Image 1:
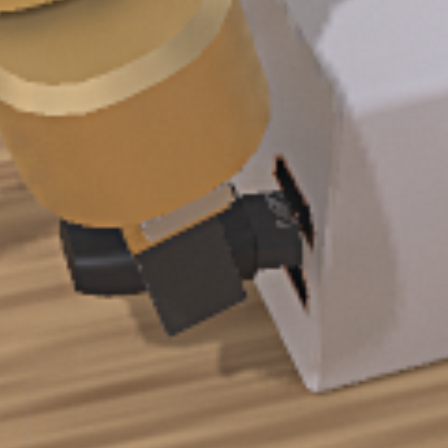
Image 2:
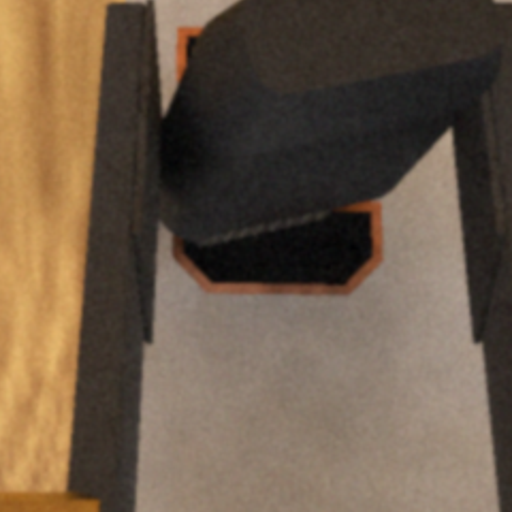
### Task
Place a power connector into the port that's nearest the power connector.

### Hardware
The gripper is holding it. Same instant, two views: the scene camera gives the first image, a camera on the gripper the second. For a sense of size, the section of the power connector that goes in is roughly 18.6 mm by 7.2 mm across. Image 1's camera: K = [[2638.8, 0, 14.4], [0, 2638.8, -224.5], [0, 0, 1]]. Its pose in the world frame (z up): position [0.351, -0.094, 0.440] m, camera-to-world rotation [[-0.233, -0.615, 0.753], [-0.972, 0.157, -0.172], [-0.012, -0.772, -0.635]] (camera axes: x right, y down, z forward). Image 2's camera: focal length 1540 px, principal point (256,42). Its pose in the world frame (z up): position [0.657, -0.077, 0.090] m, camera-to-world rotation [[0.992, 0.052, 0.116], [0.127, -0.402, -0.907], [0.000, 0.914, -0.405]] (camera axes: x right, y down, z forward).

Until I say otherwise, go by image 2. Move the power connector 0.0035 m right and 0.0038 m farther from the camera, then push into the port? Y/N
No. That move goes the wrong way. Swing the power connector's tail end 7.9 deg left, pivoting on its leading end. Twist it 15.9 deg clockwise, as seen from its tail end. Shift the power connector 0.0035 m right and 0.0038 m closer to the camera. Then push it straight in.
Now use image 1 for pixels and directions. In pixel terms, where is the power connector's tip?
(291,223)
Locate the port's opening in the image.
(294,196)
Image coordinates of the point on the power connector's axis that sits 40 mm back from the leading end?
(91,247)
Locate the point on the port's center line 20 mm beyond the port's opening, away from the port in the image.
(198,220)
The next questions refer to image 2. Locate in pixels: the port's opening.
(277,246)
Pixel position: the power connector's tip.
(252,199)
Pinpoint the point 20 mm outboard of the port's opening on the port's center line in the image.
(295,182)
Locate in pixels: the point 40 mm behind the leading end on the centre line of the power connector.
(356,46)
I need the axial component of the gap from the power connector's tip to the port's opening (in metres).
0.0014 m
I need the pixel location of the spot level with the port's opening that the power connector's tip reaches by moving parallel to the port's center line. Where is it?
(252,203)
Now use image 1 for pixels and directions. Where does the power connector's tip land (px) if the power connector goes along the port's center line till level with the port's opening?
(297,221)
